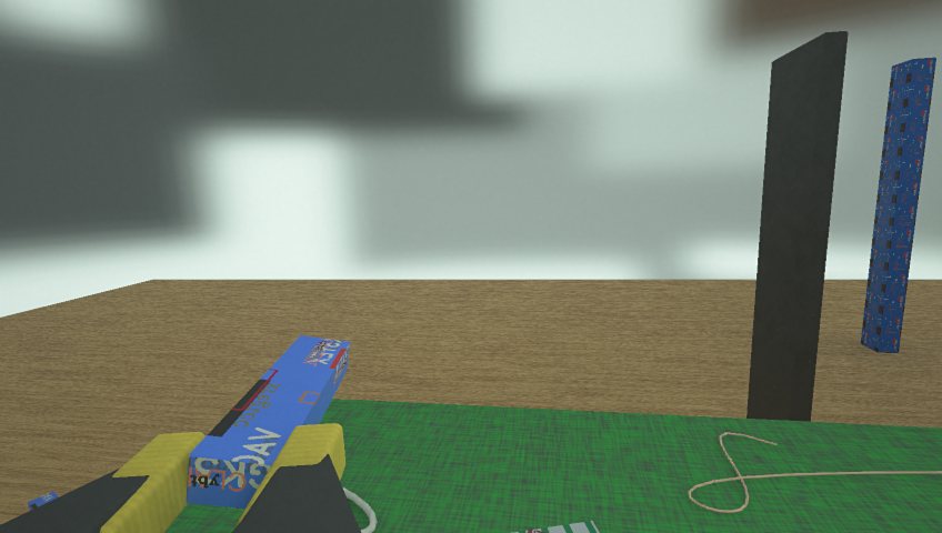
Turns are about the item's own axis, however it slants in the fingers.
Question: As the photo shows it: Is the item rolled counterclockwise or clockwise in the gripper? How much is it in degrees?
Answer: 11.3° clockwise
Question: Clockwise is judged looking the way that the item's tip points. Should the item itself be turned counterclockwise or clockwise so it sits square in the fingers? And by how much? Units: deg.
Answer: 11.3° counterclockwise
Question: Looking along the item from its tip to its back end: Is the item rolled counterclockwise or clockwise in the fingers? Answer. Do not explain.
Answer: counterclockwise
